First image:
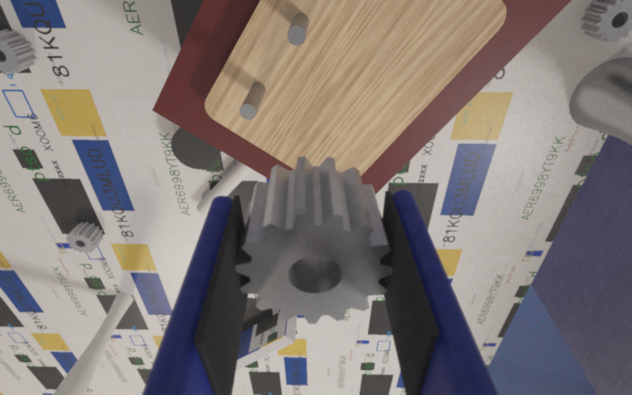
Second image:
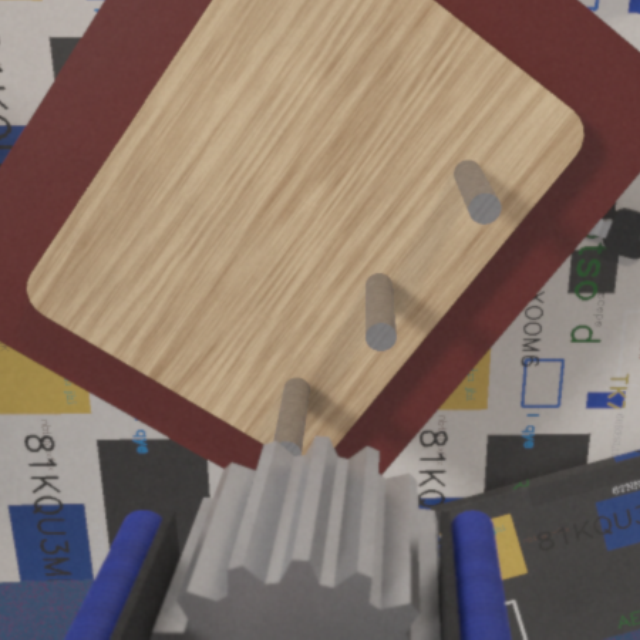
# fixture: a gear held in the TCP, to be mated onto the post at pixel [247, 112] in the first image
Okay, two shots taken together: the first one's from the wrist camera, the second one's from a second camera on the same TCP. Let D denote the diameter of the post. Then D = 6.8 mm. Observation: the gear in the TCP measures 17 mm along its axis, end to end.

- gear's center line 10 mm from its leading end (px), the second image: (306, 614)
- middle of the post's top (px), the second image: (484, 208)
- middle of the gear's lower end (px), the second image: (317, 540)
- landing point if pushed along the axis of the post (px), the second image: (341, 262)
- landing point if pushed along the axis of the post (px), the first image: (319, 83)
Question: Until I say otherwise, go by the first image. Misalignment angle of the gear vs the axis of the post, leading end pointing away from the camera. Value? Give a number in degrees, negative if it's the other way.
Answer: 1.1
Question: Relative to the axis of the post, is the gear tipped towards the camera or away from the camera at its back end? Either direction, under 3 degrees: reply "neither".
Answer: neither
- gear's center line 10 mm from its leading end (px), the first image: (314, 245)
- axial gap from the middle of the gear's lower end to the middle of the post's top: 82 mm
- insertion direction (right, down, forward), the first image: [0.03, -0.58, 0.81]
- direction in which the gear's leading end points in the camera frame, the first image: [-0.03, -0.58, 0.82]
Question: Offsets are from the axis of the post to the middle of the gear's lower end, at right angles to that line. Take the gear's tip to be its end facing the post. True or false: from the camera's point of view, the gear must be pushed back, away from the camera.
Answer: True
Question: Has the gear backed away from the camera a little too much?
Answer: No
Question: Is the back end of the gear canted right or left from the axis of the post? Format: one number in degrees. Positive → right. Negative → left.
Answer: 2.7
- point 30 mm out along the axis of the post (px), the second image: (510, 262)
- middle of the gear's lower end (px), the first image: (313, 211)
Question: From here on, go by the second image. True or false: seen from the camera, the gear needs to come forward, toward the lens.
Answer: True
